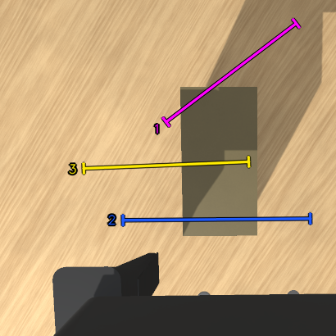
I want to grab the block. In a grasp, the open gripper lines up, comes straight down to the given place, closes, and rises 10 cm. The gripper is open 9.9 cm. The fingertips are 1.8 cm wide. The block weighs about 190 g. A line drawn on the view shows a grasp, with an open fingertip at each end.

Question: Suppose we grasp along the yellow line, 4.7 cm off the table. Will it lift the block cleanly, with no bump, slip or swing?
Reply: No.
